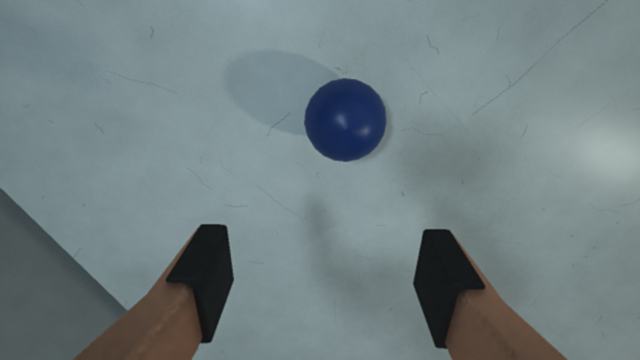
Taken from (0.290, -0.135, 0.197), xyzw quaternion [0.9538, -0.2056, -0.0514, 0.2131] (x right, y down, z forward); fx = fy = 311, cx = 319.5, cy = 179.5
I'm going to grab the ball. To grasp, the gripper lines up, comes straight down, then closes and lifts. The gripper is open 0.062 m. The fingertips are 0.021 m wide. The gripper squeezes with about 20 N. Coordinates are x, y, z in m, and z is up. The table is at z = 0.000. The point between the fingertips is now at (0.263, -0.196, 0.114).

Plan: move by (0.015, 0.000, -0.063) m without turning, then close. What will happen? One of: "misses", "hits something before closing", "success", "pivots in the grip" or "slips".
misses

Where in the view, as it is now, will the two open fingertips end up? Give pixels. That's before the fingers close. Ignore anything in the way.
(289, 165) and (411, 167)
